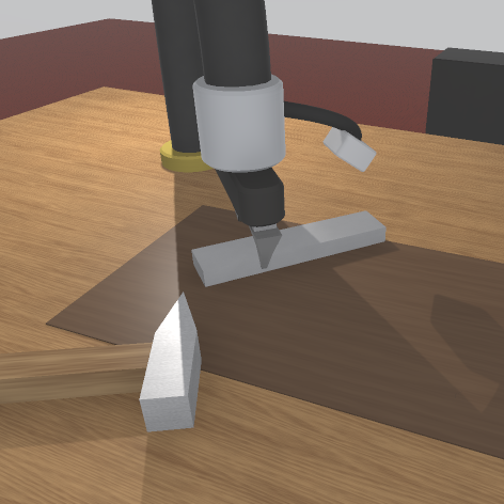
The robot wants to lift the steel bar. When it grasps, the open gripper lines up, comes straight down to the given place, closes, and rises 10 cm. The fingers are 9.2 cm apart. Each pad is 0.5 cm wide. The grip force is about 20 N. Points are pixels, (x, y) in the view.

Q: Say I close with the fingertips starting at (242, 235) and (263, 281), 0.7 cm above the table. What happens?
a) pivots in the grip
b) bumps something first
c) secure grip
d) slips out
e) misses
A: a
